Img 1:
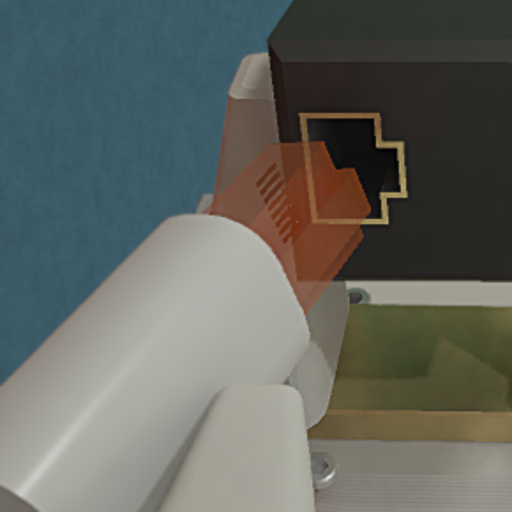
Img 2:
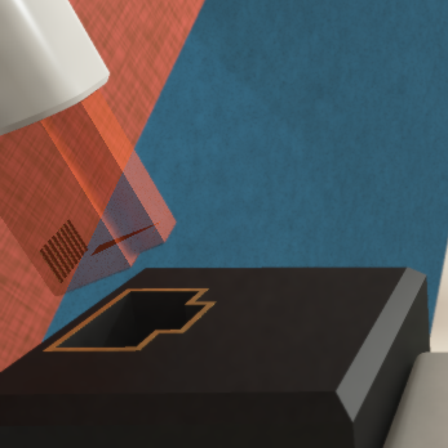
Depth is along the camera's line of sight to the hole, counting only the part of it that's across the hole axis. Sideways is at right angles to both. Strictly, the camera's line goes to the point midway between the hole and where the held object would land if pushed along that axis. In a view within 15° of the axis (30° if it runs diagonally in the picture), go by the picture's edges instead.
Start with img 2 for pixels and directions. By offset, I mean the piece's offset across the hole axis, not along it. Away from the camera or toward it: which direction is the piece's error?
Away from the camera.
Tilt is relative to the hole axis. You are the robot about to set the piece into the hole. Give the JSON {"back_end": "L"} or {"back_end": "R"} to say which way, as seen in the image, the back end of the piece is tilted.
{"back_end": "L"}
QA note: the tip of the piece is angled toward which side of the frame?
Right
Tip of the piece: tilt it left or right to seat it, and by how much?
Left by 19°
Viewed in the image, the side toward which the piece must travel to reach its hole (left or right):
Right
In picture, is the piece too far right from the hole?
No
